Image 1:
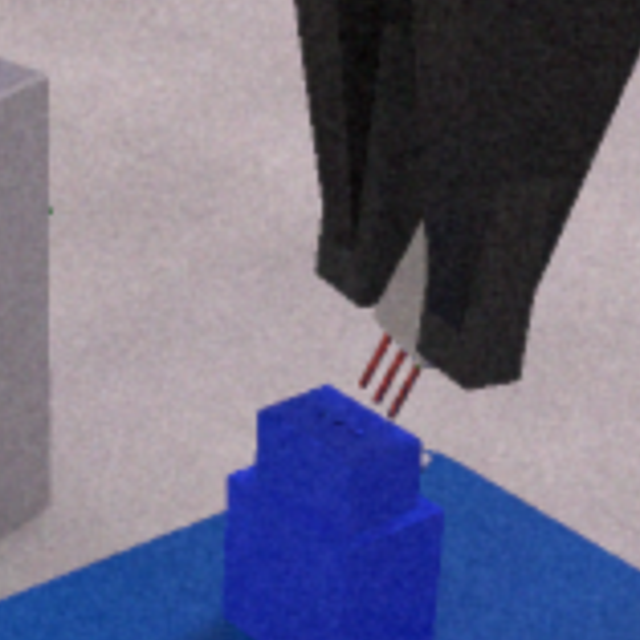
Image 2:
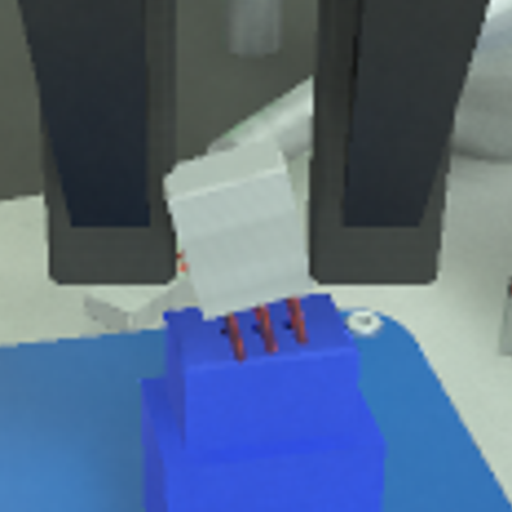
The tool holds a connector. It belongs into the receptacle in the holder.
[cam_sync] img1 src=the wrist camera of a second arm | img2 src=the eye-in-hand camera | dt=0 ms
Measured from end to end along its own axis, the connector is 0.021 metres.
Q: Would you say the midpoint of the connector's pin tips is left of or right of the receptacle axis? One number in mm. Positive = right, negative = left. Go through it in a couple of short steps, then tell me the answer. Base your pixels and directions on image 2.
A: Bottom at [271, 348], receptacle at [259, 327]
Gap along the axis ≈ 0.9 mm
Pushed straight in, it lands at [271, 358]
Its miss has a component of 11.6 px right
Scale that way ≈ 12.25 px/mm
Offset = 11.6 / 12.25 = 0.9 mm
Final answer: +0.9
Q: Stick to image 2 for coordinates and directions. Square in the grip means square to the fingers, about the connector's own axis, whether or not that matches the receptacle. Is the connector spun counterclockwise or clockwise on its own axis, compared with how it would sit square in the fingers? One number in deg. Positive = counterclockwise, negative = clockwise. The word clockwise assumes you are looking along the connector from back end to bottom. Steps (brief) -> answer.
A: Across its bottom, its midline runs from [235, 358] to [307, 338]
Square in the fingers, that would run from [234, 353] to [308, 343]
So it's rolled about 10° counterclockwise
Final answer: +10
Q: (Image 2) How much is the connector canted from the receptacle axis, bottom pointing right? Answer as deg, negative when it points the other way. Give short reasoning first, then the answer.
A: Bottom at [271, 348]
20 mm back along its center line: [224, 175]
If it were straight, that would be at [275, 118]
The difference has a component of 49.2 px left
At about 13.9 px/mm, that's 49.2 / 13.9 = 3.5 mm
Its back end leans asin(3.5 / 20) = 10° that way, so its bottom points right
Final answer: +10
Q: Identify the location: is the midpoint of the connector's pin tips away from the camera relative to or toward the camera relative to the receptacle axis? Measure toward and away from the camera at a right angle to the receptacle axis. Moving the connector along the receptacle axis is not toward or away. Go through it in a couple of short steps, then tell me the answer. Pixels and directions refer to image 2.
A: Image 2: bottom at [271, 348], receptacle at [259, 327]
Image 1: bottom at [376, 401], receptacle at [340, 422]
Let g be the gap along the axis, d the offset away from image 2's camera, and s the offset to the right in image 2
s ≈ 0.9 mm
In image 2 it looks -1.6 mm out along the axis: 0.85 g + 0.53 d = -1.6
In image 1 it looks 3.5 mm across the axis (right is positive): -0.87 d - 0.5 s = 3.5
Solving: g = 0.9 mm, d = -4.5 mm
Final answer: toward
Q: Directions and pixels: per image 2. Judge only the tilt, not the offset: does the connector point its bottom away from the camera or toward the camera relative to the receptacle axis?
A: away
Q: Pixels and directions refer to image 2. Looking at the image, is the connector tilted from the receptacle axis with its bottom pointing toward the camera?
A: no
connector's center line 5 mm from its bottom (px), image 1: [397, 362]
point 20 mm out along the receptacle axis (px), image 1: [351, 243]
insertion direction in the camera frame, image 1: [-0.05, 0.83, 0.56]
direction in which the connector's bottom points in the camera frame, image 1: [-0.41, 0.75, 0.52]
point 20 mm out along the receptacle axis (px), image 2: [262, 104]
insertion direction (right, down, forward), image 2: [0.01, 0.87, 0.50]
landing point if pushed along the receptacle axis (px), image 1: [375, 409]
